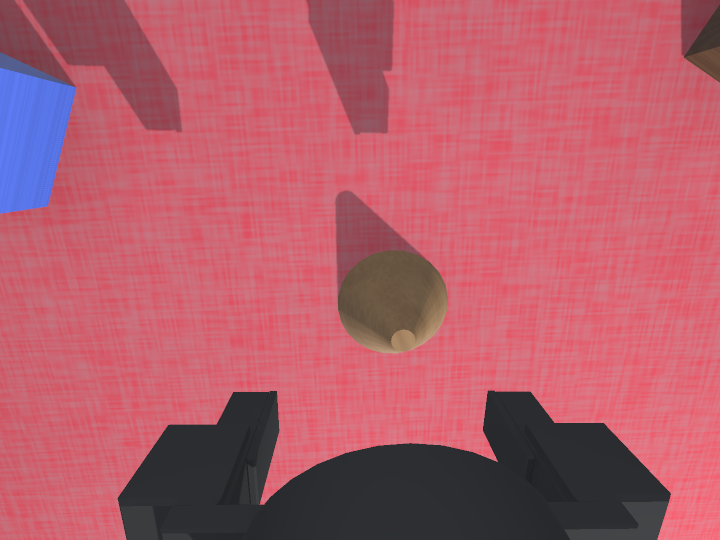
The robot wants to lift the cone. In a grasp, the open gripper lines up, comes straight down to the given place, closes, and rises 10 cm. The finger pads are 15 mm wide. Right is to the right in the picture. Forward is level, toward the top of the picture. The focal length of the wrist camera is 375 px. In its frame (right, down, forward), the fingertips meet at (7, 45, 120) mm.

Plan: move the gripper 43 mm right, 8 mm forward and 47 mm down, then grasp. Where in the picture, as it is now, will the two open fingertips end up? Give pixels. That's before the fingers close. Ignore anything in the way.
(397, 324) and (547, 325)

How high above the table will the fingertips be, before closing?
25 mm

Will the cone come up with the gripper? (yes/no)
no

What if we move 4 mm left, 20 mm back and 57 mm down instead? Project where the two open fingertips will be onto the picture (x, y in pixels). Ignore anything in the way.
(295, 370) and (432, 369)
